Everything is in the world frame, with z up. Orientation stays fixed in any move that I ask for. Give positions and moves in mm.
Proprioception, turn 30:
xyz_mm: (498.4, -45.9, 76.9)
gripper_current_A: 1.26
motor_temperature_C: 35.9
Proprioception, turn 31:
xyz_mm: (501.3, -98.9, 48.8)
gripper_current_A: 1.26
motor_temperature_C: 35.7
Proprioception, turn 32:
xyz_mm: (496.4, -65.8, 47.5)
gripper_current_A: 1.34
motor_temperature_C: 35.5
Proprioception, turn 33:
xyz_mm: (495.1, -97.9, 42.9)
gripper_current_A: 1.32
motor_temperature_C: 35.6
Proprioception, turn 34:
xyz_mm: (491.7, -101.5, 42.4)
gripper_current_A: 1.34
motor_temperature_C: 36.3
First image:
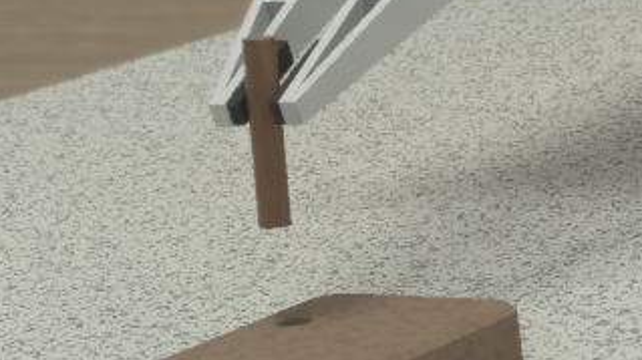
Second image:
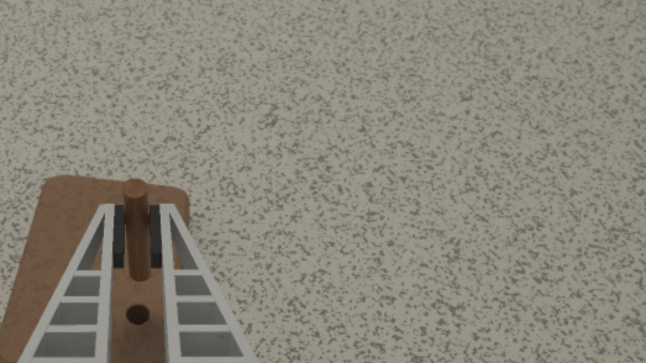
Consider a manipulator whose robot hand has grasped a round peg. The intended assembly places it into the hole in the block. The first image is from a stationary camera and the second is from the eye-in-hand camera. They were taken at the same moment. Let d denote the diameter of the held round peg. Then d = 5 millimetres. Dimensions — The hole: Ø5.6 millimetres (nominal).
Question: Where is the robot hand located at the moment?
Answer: (491.7, -101.5, 42.4)

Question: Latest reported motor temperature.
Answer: 36.3 C

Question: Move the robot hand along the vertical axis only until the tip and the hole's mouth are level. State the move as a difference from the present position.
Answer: (0.0, 0.0, -15.2)
